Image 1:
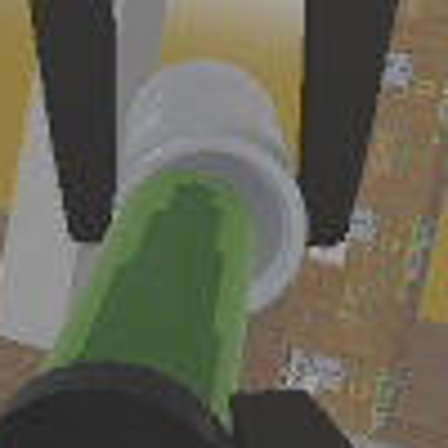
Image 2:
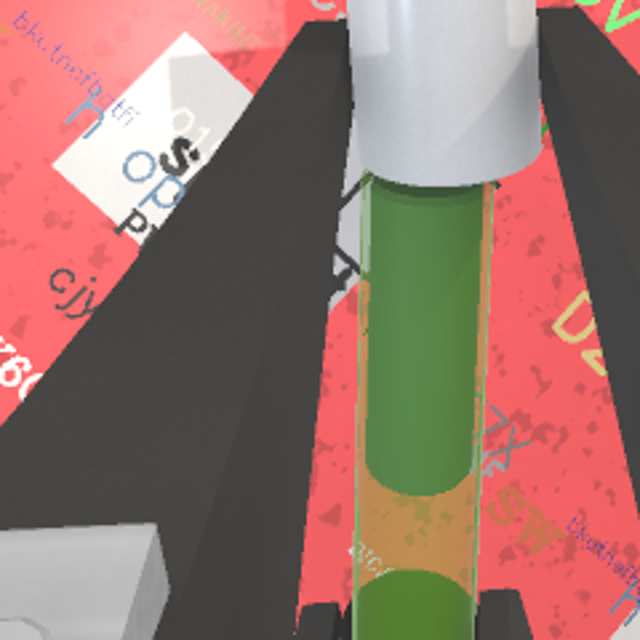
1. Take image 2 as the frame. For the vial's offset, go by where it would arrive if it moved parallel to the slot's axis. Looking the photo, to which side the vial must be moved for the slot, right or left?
Right
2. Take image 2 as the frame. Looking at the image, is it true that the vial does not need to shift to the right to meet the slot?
No
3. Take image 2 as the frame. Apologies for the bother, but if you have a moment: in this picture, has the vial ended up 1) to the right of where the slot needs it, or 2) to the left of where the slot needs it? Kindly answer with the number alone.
2
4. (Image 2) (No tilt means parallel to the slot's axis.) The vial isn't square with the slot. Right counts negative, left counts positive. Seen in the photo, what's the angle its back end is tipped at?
5°
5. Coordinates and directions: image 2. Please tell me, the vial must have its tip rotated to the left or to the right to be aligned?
To the left.
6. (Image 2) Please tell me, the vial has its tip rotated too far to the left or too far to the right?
Too far to the right.
